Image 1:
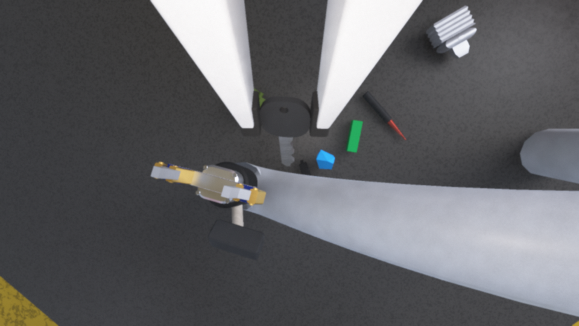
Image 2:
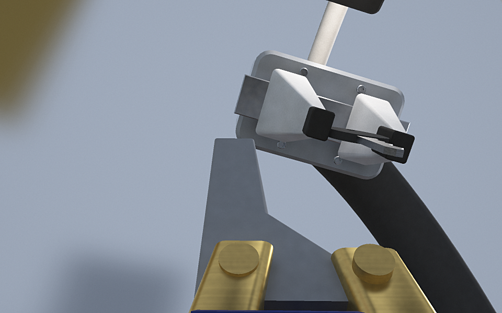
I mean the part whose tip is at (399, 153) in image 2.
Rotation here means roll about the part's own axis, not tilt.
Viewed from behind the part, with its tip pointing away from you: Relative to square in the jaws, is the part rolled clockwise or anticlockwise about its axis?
Clockwise
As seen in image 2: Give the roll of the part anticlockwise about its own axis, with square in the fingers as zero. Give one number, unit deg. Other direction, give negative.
7
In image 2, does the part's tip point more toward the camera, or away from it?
Toward
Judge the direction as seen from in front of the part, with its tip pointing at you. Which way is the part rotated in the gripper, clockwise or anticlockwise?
Anticlockwise
